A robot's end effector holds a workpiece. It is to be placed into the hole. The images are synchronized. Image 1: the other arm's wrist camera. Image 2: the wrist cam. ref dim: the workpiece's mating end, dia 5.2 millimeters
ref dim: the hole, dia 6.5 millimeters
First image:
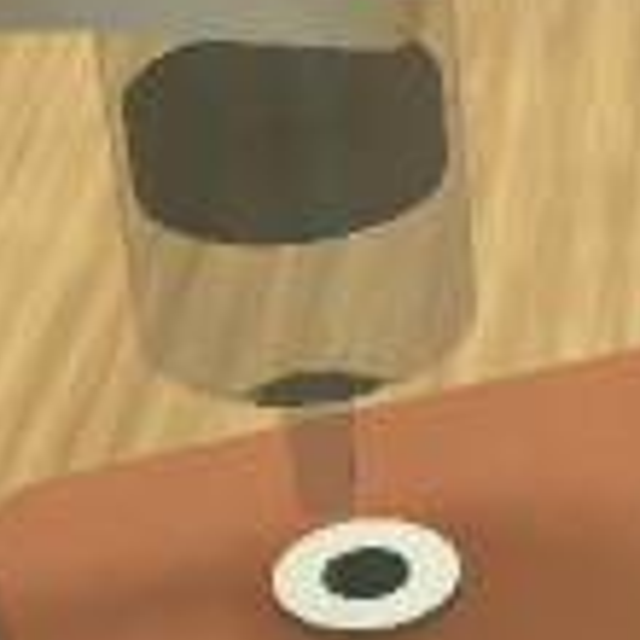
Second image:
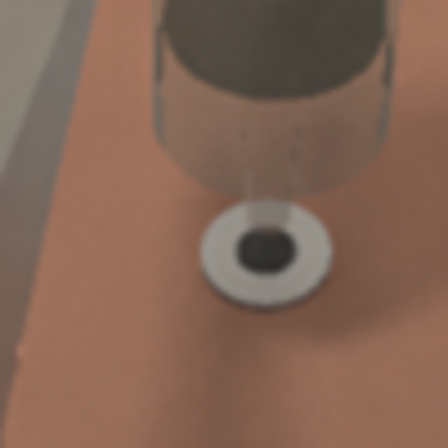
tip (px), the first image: [326, 499]
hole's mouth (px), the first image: [366, 573]
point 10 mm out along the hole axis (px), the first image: [354, 456]
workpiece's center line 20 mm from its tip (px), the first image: [299, 250]
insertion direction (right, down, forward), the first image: [0.09, 0.87, 0.49]
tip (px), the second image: [267, 219]
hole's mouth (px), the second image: [266, 250]
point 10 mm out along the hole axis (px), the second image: [269, 180]
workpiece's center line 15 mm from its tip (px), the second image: [272, 108]
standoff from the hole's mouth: 6.9 mm
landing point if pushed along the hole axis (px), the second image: [265, 267]
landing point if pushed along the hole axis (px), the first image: [335, 579]

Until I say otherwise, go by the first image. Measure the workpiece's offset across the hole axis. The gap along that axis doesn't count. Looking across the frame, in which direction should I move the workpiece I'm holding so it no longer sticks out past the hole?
To the right.

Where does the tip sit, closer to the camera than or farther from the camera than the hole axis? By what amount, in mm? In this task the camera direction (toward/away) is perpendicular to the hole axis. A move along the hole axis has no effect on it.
0.4 mm closer

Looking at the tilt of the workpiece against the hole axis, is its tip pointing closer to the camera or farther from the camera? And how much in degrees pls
0.0 degrees
